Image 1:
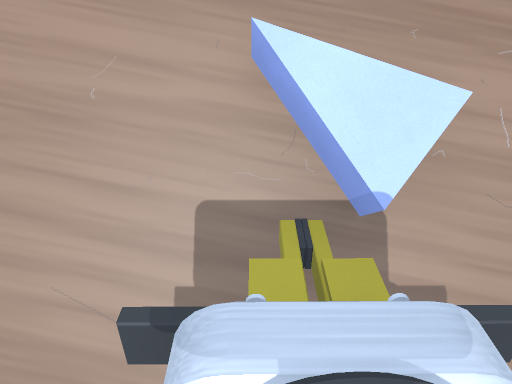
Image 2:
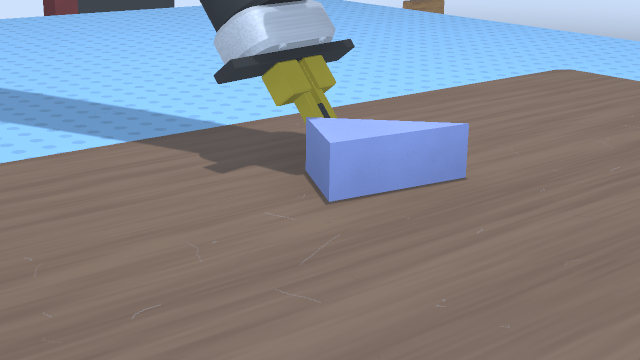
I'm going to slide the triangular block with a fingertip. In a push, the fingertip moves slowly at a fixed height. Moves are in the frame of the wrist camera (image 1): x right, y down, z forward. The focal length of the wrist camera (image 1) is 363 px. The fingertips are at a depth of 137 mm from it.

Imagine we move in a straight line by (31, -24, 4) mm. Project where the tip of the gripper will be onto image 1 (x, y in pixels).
(379, 165)

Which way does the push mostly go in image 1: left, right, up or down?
right

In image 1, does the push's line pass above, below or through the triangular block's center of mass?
Below it

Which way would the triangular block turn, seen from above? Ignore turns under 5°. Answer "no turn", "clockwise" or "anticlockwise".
anticlockwise

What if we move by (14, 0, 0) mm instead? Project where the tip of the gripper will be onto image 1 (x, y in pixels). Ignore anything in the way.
(338, 228)

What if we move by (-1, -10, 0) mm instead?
(298, 202)

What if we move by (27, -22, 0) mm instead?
(370, 169)
